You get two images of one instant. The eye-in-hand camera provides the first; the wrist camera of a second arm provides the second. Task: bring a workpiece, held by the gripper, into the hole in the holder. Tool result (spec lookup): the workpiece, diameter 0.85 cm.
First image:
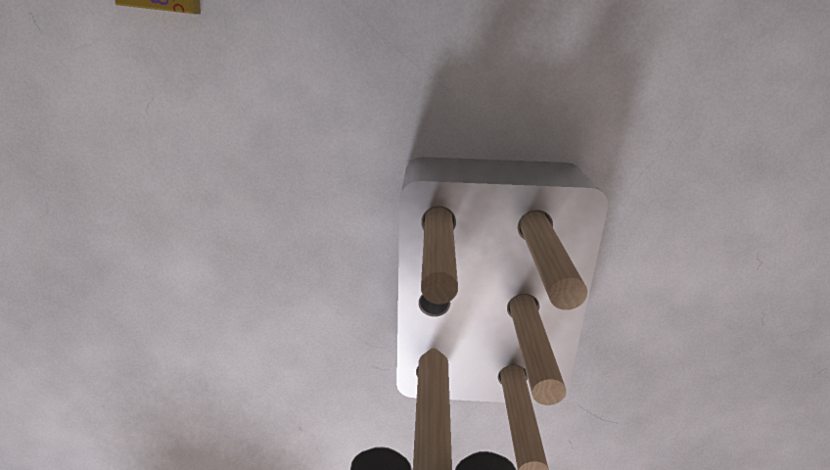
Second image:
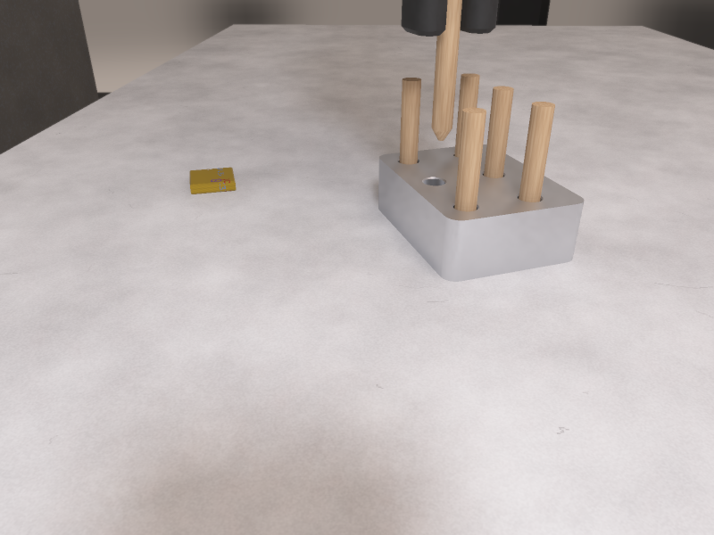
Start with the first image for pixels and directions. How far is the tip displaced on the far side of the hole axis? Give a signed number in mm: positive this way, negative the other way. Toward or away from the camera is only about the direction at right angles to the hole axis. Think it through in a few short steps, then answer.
The first image: tip at [433, 351], hole at [434, 303]
The second image: tip at [441, 139], hole at [434, 181]
Let g be the gap along the axis, d the offset away from the first image's camera, and s the offset to the right in the first image
s ≈ -0.1 mm
In the first image it looks 13.7 mm out along the axis: 0.55 g + 0.83 d = 13.7
In the second image it looks 16.9 mm out along the axis: 0.94 g - 0.31 d + 0.17 s = 16.9
Solving: g = 19.2 mm, d = 3.8 mm
So: 3.8
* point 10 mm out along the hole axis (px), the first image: [434, 321]
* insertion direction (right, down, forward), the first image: [0.04, -0.41, 0.91]
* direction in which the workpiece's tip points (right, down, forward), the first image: [0.04, -0.41, 0.91]
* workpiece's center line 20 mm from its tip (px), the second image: [444, 90]
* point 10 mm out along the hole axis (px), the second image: [435, 159]
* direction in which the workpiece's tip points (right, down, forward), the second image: [0.00, 0.88, 0.48]
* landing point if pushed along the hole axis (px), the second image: [438, 184]
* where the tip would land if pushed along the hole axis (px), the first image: [433, 312]
